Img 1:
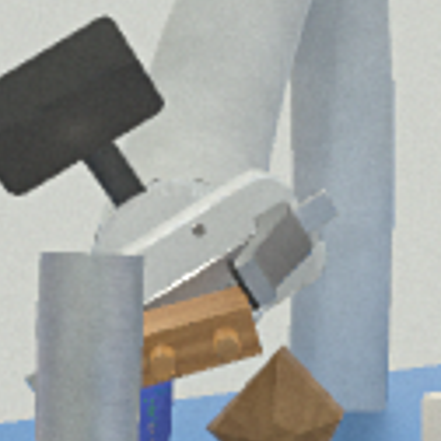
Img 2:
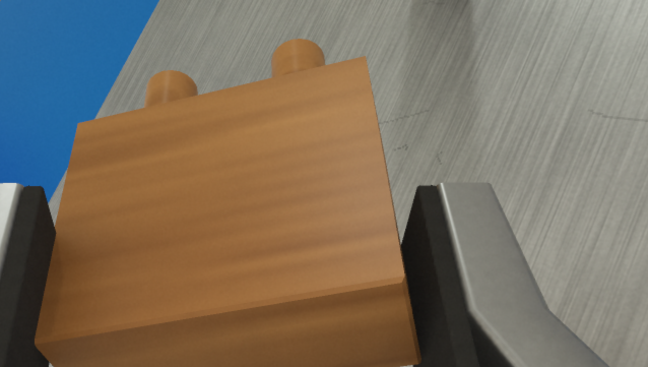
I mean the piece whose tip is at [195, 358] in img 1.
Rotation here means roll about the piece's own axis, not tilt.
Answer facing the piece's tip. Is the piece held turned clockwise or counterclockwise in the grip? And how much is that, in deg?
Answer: 17° clockwise

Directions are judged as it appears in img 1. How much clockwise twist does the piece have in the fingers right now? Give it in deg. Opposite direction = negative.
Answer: +17

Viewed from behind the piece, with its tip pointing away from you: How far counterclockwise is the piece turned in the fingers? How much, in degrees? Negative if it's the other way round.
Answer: +17

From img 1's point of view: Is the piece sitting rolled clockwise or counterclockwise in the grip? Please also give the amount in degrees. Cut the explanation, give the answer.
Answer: 17° clockwise
